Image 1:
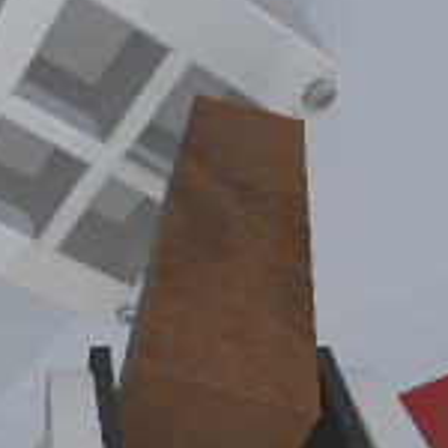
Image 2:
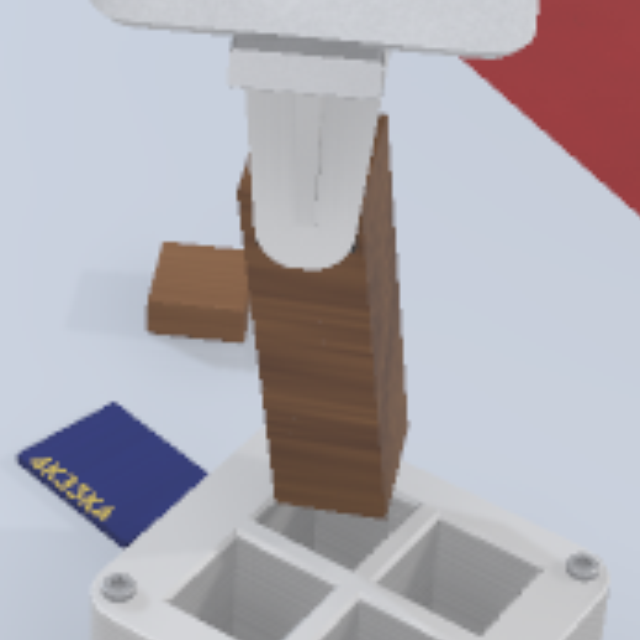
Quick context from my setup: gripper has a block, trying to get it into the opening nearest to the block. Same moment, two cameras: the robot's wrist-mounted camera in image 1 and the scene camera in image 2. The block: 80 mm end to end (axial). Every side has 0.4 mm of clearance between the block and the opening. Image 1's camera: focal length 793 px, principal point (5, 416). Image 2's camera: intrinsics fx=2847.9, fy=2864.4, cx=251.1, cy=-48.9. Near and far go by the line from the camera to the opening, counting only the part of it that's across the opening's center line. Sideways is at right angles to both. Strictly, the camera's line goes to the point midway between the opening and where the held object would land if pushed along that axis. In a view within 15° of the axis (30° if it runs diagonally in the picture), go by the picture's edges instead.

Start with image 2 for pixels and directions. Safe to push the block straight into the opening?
No. Tilt the block's tail end 5.7 degrees right and 14.5 degrees away from the camera, pivoting on its tip. Roll it 21.3 degrees clockwise, as seen from its tail end. Shift the block 0.6 mm left and 4.5 mm toward the camera. Then guide it straight in.

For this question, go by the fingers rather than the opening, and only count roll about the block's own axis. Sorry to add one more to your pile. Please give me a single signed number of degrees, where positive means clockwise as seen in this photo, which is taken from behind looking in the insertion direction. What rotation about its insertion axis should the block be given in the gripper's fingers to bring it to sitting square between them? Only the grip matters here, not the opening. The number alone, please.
-8.8
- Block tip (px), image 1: (230, 158)
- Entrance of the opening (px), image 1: (200, 139)
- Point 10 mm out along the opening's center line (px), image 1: (210, 167)
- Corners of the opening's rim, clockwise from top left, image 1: (192, 66), (278, 120), (207, 203), (125, 158)
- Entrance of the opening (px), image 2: (335, 510)
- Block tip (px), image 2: (342, 465)
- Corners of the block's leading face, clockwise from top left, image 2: (300, 412), (408, 428), (385, 520), (275, 503)
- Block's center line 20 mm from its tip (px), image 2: (335, 393)
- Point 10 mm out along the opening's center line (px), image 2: (338, 464)
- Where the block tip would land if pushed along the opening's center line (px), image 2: (340, 492)
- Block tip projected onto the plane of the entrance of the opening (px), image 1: (224, 142)
